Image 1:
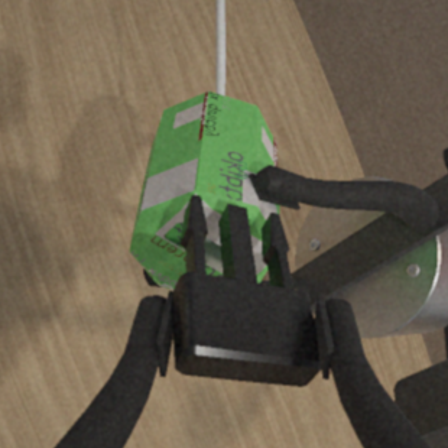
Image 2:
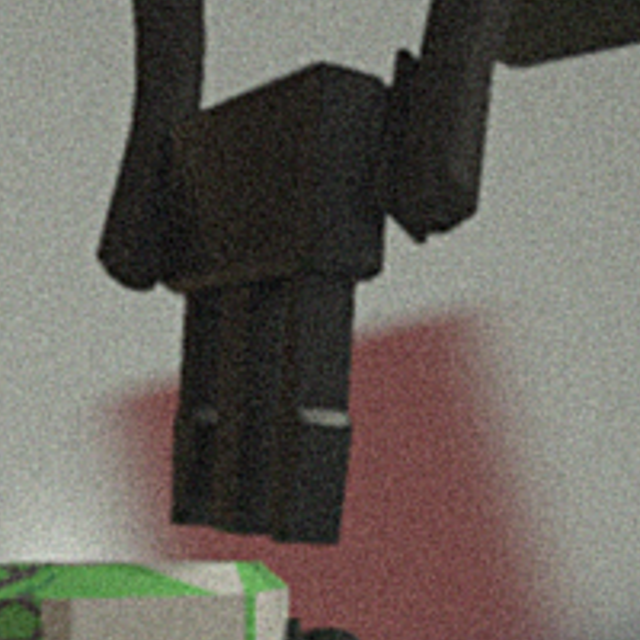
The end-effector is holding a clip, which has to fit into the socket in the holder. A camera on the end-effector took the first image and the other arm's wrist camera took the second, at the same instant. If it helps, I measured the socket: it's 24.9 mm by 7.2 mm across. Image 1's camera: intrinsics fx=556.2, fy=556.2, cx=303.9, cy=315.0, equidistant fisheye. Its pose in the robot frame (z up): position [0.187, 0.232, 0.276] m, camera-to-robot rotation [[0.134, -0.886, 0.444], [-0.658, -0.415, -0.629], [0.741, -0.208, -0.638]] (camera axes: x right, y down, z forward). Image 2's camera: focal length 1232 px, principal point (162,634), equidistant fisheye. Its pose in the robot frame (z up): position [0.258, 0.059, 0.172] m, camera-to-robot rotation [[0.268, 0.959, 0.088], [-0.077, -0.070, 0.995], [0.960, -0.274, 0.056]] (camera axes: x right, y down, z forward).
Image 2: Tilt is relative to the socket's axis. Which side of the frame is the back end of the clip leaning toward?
Right
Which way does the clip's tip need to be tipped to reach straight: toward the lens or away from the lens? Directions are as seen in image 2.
Toward the lens, by 4°.
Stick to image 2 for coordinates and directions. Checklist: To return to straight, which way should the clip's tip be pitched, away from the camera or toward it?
The tip should be pitched 4° toward the camera.
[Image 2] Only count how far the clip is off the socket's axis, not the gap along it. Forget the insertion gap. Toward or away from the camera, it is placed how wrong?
Too far away from the camera
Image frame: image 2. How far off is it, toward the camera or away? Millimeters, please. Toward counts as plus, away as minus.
-7.8 mm
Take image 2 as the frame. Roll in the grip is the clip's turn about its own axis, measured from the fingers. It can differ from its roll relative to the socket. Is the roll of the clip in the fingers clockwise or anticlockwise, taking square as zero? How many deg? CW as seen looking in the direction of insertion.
Clockwise, 21 deg
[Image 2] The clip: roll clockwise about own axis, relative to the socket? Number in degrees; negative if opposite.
-21
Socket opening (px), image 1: (209,252)
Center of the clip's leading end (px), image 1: (232,213)
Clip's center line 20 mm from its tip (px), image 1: (240,279)
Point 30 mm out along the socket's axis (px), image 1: (204,352)
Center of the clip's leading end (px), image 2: (249,534)
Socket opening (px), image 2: (85,563)
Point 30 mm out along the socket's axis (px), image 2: (84,229)
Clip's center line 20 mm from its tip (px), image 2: (262,322)
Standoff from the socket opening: 0.25 cm
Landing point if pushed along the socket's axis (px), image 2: (249,561)
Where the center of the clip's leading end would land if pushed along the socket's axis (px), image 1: (232,206)
